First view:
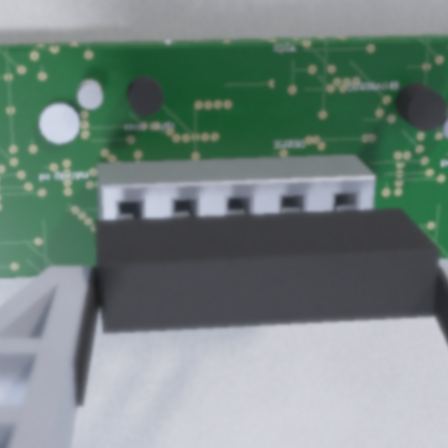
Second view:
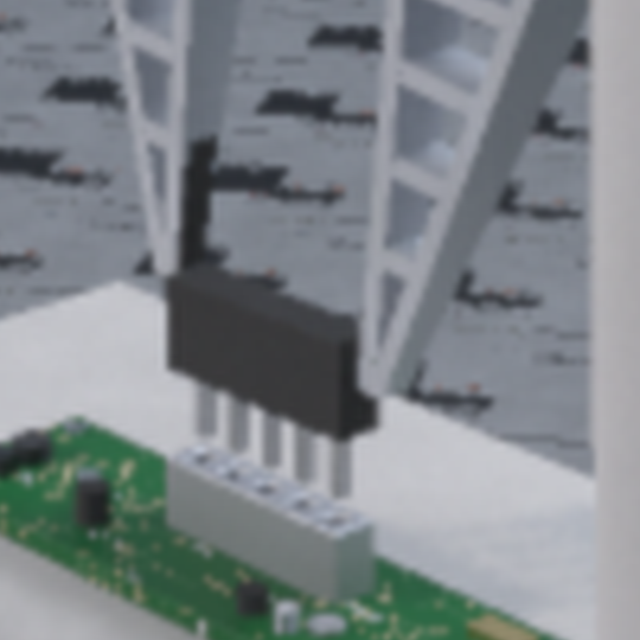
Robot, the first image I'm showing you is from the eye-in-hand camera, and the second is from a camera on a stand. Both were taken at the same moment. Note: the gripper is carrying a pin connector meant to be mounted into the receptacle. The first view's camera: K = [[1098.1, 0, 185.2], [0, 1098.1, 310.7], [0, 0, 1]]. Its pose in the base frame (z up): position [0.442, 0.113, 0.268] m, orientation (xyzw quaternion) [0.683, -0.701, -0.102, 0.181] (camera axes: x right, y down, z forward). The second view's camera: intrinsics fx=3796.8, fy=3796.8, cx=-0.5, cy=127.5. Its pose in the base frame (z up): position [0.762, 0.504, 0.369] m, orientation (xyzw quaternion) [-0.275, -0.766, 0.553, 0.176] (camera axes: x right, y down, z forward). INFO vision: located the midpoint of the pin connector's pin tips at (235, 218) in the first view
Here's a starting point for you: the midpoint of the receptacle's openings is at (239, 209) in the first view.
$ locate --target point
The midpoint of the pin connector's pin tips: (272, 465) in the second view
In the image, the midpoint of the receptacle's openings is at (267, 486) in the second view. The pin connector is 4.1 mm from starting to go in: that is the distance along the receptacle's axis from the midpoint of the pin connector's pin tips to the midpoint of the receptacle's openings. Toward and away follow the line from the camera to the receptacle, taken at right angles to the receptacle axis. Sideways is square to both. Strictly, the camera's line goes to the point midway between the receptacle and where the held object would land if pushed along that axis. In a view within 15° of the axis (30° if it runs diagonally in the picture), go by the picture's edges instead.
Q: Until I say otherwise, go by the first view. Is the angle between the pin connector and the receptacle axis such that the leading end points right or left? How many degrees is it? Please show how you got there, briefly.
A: Leading end at (235, 218)
20 mm back along its center line: (260, 268)
If it were straight, that would be at (260, 267)
The difference has a component of 0.2 px right
At about 7.91 px/mm, that's 0.2 / 7.91 = 0.0 mm
Its back end leans asin(0.0 / 20) = 0° that way
=> 0 deg

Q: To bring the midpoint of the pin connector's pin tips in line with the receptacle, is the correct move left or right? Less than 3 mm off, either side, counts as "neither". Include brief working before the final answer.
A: Leading end at (235, 218), receptacle at (239, 209)
Gap along the axis ≈ 4.1 mm
Pushed straight in, it lands at (231, 209)
Its miss has a component of 7.4 px left
Scale that way ≈ 6.83 px/mm
Offset = 7.4 / 6.83 = 1.1 mm
=> neither
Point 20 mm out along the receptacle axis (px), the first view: (263, 256)
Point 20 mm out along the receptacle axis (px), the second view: (266, 371)
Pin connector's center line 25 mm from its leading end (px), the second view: (270, 319)
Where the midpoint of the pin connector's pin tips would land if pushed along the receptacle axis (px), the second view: (272, 489)

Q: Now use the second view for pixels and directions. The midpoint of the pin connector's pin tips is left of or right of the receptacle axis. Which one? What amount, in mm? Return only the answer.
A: Right, 0.8 mm

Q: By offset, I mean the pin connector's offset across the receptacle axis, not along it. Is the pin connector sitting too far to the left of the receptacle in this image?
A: No
